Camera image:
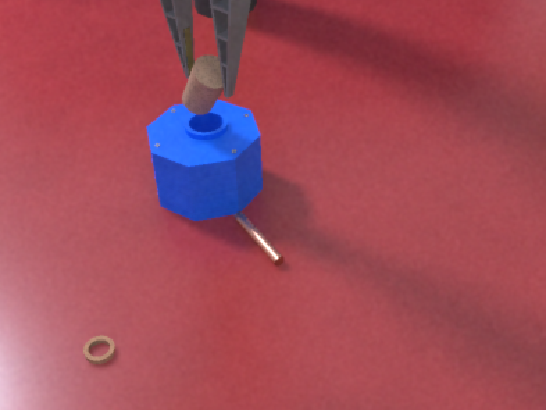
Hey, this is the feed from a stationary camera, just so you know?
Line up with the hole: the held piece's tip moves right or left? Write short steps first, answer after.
Bottom at (197, 100), hole at (205, 122)
Gap along the axis ≈ 21.1 mm
Pushed straight in, it lands at (200, 123)
Its miss has a component of 5.7 px left
Scale that way ≈ 1.25 px/mm
Offset = 5.7 / 1.25 = 4.6 mm
Final answer: Right

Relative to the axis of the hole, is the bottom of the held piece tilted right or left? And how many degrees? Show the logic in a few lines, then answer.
Bottom at (197, 100)
30 mm back along its center line: (208, 79)
If it were straight, that would be at (194, 66)
The difference has a component of 12.3 px right
At about 1.34 px/mm, that's 12.3 / 1.34 = 9.2 mm
Its tail end leans asin(9.2 / 30) = 18° that way, so its bottom points left
Final answer: Left, 18 degrees

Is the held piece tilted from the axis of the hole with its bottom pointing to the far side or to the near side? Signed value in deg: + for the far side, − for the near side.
+27

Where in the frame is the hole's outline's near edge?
(206, 132)

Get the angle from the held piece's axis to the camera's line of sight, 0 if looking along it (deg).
35 degrees

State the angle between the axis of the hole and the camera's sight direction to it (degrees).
56 degrees

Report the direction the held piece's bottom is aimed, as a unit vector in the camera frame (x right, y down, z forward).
[-0.29, 0.37, 0.88]

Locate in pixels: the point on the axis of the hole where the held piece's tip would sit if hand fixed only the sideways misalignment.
(203, 99)
